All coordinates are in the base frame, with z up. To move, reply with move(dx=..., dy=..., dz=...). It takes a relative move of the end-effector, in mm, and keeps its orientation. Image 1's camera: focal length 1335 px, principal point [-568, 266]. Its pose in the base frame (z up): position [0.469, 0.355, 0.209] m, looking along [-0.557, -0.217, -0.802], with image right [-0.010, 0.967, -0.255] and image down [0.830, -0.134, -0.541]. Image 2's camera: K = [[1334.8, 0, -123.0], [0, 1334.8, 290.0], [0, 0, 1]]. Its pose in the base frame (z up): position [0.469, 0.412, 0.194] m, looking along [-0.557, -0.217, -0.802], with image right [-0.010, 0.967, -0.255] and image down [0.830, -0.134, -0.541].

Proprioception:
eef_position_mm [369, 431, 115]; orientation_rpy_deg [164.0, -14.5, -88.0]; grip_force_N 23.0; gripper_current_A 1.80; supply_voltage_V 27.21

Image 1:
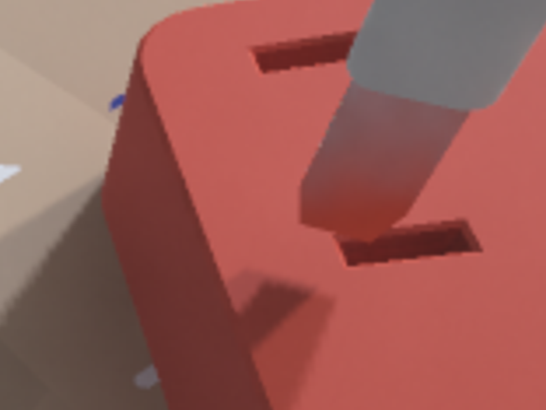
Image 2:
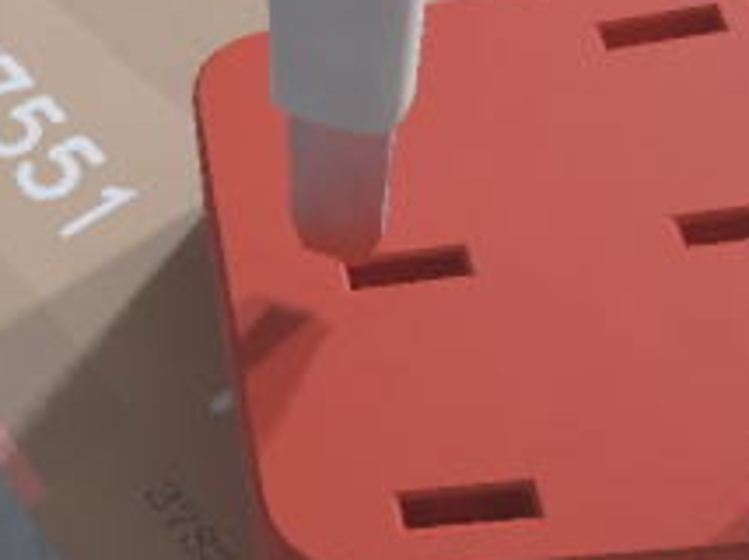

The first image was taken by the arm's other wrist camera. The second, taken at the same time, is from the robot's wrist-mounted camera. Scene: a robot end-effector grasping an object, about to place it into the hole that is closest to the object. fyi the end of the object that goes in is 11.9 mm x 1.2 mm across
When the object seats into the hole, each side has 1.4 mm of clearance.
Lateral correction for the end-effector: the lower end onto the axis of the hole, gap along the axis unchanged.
move(dx=1, dy=9, dz=0)
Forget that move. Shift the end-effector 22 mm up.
move(dx=0, dy=0, dz=22)
